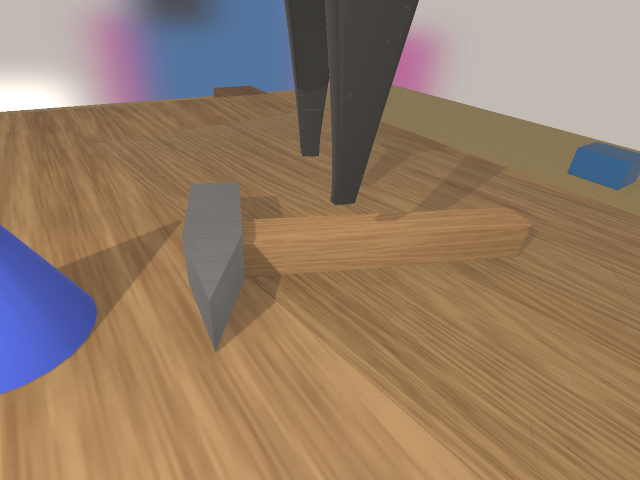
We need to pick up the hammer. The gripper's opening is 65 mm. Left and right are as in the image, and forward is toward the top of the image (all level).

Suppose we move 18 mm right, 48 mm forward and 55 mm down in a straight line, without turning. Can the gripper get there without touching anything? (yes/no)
no
